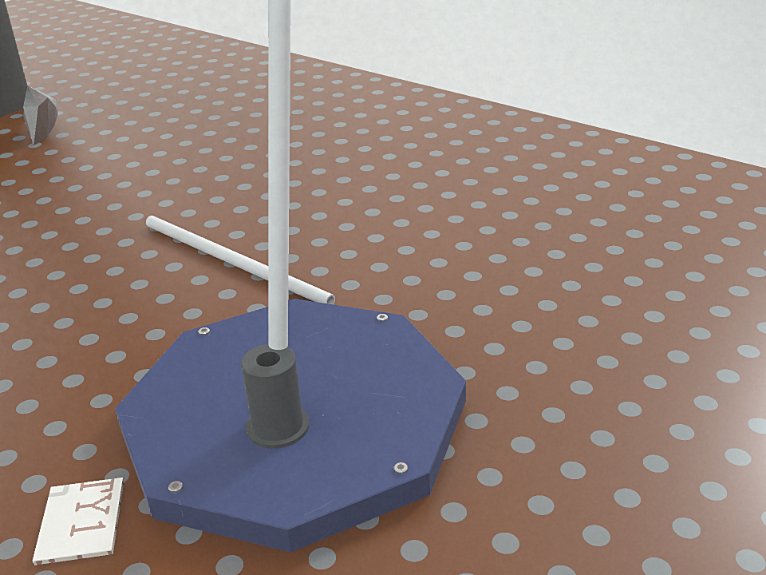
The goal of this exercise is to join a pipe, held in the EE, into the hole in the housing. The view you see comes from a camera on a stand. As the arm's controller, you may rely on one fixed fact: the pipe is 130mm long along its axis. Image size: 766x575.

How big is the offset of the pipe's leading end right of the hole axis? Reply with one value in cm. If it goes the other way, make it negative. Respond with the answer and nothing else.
+0.4
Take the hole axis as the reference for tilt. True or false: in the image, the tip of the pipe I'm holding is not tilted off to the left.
False
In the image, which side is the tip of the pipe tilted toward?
Left
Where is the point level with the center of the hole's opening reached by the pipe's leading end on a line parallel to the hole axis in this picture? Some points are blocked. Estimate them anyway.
(280, 358)
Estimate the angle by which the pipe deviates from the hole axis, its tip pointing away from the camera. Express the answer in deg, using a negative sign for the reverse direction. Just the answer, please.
-8
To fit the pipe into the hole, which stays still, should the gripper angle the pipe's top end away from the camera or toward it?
Angle the top end 8 degrees toward the camera.
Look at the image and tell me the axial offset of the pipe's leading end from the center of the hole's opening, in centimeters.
0.5 cm
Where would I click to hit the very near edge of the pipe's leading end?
(279, 349)
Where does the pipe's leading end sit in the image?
(278, 345)
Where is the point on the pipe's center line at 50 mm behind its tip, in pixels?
(278, 199)
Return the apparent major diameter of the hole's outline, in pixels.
24 px
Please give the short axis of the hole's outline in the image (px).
14 px
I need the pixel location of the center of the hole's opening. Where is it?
(268, 359)
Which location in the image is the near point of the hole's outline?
(269, 366)
